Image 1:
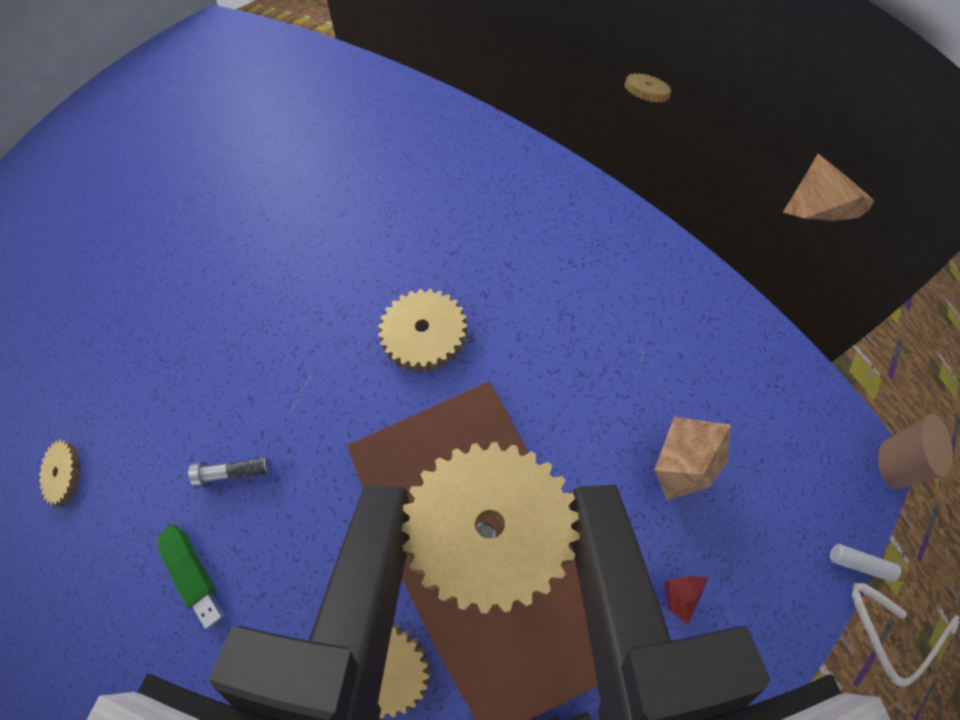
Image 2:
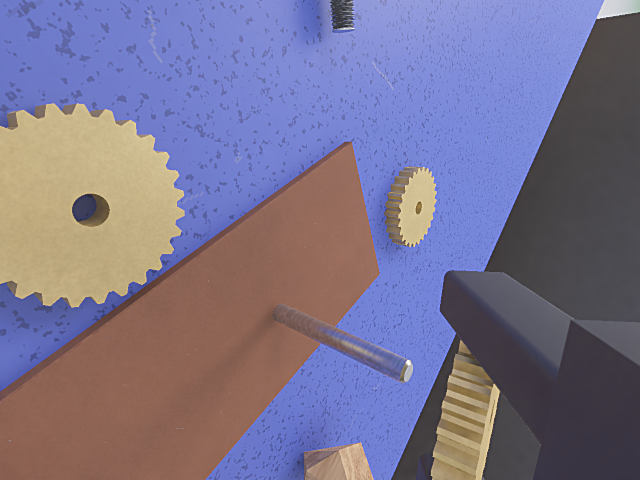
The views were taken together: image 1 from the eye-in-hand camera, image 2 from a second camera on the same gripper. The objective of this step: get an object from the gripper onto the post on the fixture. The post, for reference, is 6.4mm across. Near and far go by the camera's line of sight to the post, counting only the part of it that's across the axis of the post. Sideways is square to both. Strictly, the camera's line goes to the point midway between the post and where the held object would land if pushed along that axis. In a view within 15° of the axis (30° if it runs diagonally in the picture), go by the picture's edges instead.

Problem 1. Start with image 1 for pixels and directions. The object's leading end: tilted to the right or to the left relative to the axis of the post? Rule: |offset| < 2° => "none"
none
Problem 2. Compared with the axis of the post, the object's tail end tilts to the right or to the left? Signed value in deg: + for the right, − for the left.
-1
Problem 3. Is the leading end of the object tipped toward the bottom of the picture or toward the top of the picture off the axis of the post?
Down
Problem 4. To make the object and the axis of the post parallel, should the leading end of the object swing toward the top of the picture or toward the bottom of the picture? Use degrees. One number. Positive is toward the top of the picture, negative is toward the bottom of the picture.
+9
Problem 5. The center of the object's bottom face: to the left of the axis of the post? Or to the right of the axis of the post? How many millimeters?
Right, 2 mm
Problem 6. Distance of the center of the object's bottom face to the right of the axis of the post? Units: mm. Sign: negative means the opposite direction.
+2
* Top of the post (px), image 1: (484, 533)
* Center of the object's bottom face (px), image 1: (490, 530)
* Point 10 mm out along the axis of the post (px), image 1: (483, 531)
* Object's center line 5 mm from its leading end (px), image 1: (490, 526)
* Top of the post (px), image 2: (408, 372)
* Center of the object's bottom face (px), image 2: (456, 401)
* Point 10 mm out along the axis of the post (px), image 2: (445, 389)
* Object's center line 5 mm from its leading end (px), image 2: (478, 410)
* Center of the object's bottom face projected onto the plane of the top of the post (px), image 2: (408, 378)
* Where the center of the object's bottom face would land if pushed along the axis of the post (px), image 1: (490, 533)
